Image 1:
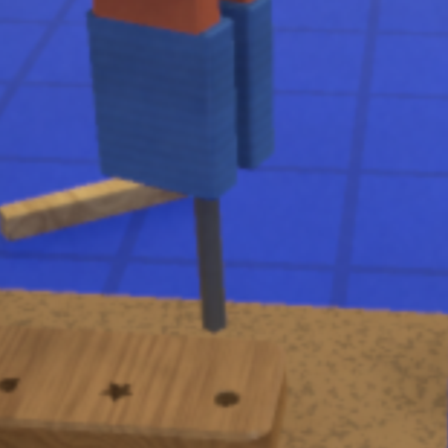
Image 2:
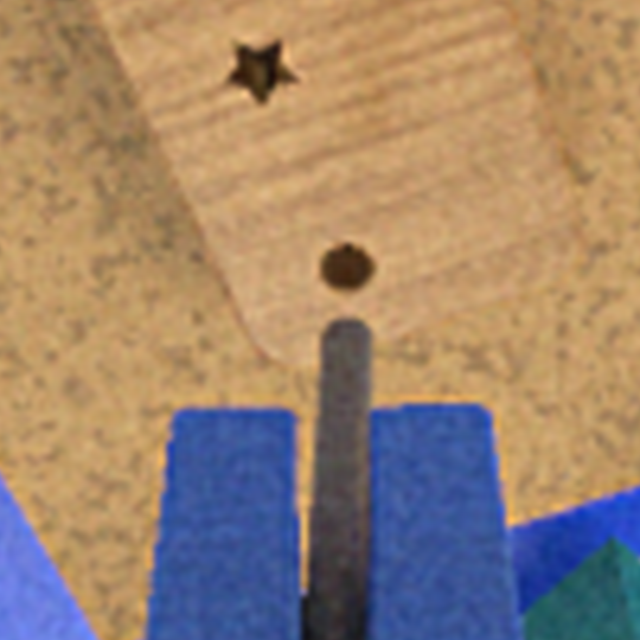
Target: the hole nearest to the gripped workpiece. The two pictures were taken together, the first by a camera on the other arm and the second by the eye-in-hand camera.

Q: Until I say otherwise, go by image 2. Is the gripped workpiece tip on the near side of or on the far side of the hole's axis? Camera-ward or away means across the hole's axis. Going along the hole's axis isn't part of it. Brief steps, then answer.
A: Image 2: leading end at (347, 335), hole at (346, 269)
Image 1: leading end at (214, 327), hole at (226, 398)
Let g be the gap along the axis, d the offset away from image 2's camera, and s the offset to the right in image 2
s ≈ 0.0 mm
In image 2 it looks 5.7 mm out along the axis: 0.48 g + 0.88 d = 5.7
In image 1 it looks 13.2 mm out along the axis: 0.83 g - 0.28 d + 0.49 s = 13.2
Solving: g = 15.3 mm, d = -1.9 mm
=> near side
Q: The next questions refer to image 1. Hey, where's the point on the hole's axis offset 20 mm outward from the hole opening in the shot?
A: (222, 308)
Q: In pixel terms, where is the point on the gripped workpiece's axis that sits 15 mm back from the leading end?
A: (210, 257)
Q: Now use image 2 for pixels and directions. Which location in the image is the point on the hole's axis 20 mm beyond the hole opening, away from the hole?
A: (349, 383)
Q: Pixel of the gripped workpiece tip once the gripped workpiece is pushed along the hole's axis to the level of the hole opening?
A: (345, 251)
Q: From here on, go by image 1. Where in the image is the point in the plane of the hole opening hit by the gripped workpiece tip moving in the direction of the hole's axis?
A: (217, 395)
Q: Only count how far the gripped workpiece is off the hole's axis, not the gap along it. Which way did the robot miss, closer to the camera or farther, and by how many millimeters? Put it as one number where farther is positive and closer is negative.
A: +1.0 mm
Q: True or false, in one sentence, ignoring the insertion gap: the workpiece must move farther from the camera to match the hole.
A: False, it must not move farther from the camera.
